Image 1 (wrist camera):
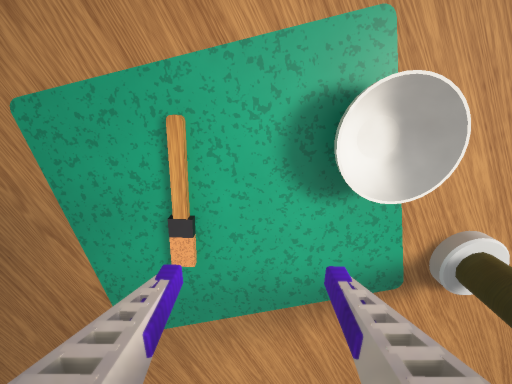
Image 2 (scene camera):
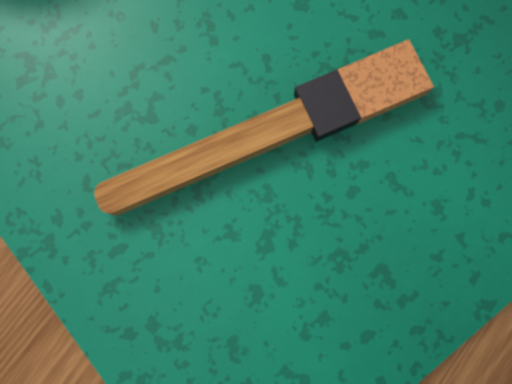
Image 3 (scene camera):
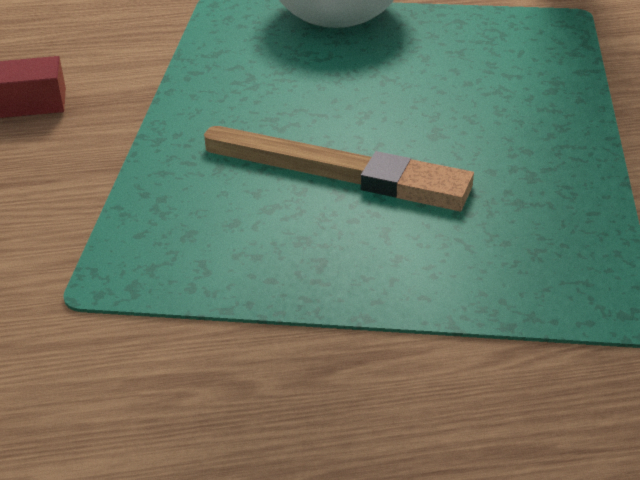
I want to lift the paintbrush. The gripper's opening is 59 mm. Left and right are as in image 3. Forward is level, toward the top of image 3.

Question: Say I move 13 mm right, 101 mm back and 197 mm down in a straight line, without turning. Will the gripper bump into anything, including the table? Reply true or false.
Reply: false
